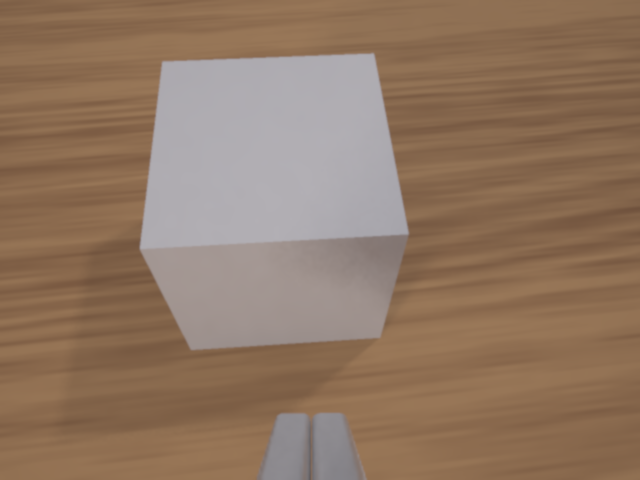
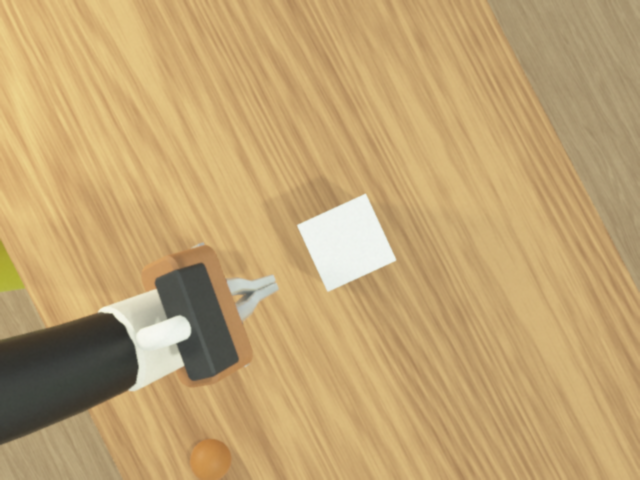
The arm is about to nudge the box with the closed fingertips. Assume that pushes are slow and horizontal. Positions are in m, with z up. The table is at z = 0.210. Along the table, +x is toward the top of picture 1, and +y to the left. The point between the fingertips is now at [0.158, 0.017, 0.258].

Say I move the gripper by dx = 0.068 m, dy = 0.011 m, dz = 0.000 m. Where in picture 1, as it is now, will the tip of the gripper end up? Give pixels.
[271, 190]

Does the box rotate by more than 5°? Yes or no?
No
